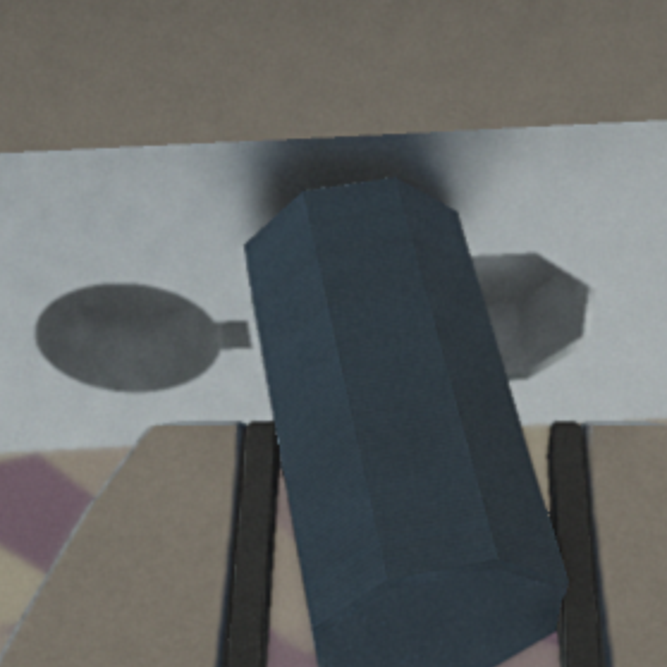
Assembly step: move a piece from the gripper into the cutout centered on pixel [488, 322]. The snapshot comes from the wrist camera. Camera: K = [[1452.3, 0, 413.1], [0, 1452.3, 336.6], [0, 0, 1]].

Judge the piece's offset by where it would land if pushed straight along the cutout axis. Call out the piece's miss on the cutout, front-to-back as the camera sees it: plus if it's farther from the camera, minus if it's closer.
-11.3 mm
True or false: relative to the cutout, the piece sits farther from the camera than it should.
False
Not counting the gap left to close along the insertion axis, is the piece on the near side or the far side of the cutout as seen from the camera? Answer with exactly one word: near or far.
near
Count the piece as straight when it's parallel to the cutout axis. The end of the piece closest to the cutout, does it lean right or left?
It leans left.
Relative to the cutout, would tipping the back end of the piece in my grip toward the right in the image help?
No
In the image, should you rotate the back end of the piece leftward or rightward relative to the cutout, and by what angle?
Leftward, 9°
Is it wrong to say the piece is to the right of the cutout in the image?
Yes
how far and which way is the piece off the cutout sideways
10.1 mm left
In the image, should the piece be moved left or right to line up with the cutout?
Right
